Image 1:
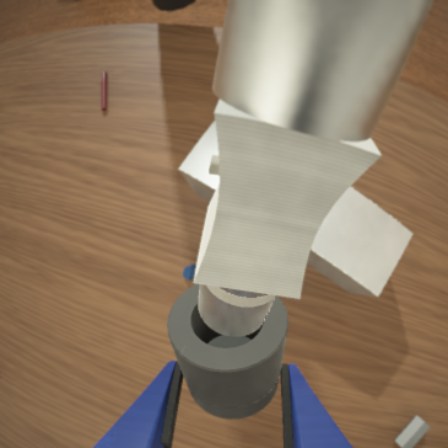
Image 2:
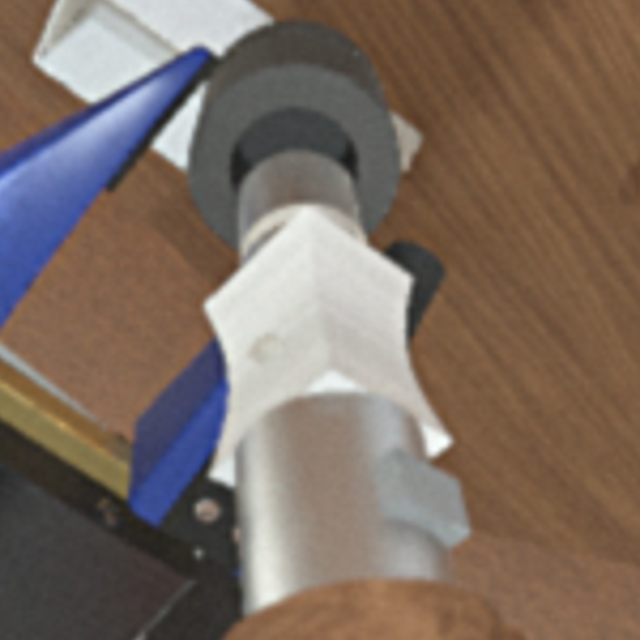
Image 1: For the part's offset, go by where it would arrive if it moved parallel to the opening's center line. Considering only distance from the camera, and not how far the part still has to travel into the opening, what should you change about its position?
Move it farther from the camera
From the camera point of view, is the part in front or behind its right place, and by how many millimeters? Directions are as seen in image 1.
In front, 1.6 mm
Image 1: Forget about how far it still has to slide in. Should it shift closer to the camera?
No
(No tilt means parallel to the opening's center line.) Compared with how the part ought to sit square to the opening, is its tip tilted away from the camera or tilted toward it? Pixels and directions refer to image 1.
Away from the camera
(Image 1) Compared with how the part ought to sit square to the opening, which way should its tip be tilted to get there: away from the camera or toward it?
Toward it
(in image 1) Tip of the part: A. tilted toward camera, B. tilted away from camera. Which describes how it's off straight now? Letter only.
B
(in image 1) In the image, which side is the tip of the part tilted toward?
Left
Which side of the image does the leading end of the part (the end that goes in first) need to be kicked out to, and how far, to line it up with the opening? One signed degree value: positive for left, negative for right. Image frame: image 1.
-11°
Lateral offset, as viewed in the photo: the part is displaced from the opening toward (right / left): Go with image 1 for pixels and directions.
Right
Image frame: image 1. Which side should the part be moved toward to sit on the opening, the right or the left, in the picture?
left
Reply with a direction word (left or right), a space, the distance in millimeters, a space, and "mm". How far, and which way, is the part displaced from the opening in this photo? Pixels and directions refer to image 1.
right 1.4 mm
